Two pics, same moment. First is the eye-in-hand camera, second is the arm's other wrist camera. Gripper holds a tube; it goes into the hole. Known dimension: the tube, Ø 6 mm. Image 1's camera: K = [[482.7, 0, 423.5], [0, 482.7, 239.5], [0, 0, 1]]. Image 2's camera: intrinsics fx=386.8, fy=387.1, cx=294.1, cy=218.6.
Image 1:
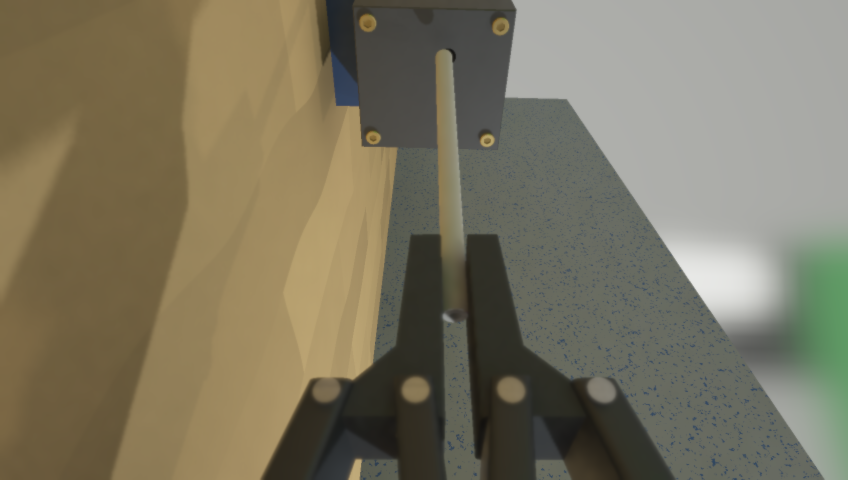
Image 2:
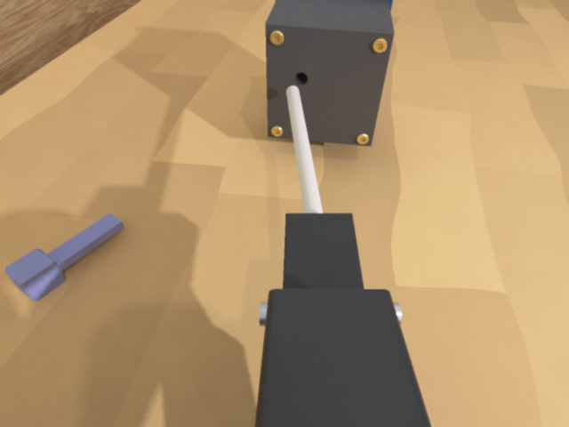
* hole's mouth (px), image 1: [447, 56]
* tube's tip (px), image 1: [443, 57]
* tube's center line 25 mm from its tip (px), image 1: [445, 96]
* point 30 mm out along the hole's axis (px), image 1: [450, 86]
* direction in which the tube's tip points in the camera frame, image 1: [0.00, -0.77, 0.63]
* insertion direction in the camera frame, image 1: [0.01, -0.64, 0.77]
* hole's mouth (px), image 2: [301, 78]
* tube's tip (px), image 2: [292, 91]
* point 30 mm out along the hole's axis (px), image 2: [294, 109]
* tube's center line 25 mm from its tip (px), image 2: [297, 119]
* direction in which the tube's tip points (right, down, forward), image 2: [-0.08, -0.70, 0.70]
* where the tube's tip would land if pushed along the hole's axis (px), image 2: [294, 82]
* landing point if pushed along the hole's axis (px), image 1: [443, 48]
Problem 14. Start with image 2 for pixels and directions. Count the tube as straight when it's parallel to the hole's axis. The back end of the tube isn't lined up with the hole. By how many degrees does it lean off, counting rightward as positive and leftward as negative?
+11°
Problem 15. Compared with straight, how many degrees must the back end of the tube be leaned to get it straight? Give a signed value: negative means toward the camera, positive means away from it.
+3°
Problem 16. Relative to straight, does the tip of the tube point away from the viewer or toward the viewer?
away
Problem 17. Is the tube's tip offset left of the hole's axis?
yes
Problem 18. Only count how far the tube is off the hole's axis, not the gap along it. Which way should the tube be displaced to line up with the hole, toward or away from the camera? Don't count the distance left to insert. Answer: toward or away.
toward
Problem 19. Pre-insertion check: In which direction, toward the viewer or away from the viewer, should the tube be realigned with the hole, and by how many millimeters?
Toward the viewer, 2.6 mm
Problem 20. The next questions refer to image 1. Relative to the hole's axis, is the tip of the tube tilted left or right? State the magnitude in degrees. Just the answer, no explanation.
1° right
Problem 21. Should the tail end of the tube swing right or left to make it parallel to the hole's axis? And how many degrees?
1° right
